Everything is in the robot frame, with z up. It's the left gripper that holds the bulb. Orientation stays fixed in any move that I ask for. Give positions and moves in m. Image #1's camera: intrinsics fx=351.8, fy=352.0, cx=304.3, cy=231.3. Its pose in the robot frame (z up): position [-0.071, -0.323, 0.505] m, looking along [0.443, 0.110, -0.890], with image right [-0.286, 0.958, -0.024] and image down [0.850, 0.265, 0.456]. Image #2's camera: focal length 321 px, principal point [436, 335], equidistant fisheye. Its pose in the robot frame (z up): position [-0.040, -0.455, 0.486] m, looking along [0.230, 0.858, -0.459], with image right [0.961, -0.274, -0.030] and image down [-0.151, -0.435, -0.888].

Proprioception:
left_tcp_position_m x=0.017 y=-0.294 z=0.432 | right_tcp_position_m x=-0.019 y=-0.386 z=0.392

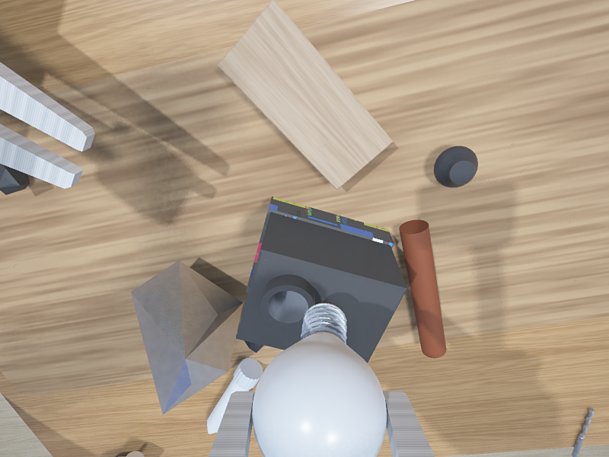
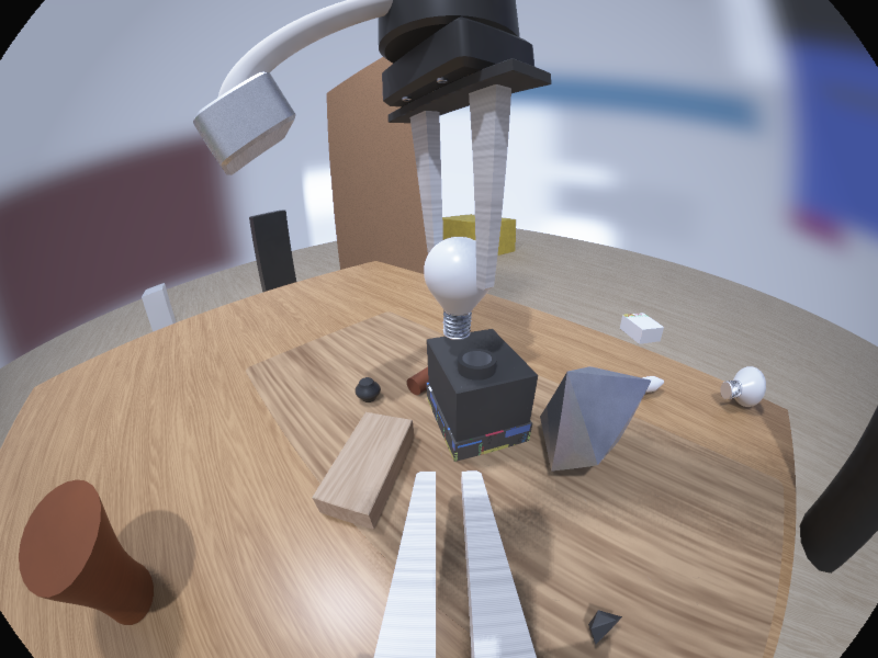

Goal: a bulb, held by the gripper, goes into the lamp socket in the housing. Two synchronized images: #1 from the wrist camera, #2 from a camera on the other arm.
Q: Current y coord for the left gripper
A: -0.294
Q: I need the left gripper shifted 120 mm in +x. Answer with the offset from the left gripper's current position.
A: x=0.120 y=0.000 z=0.000
